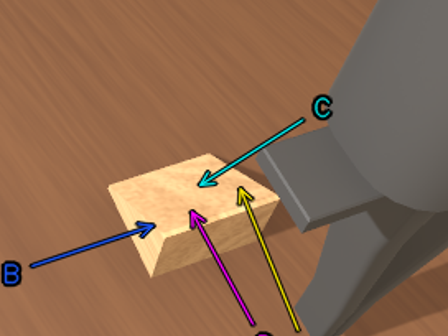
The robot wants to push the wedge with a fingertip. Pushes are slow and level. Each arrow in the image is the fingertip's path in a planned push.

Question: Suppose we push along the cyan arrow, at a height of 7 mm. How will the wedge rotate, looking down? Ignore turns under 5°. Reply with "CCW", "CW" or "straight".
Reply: CCW
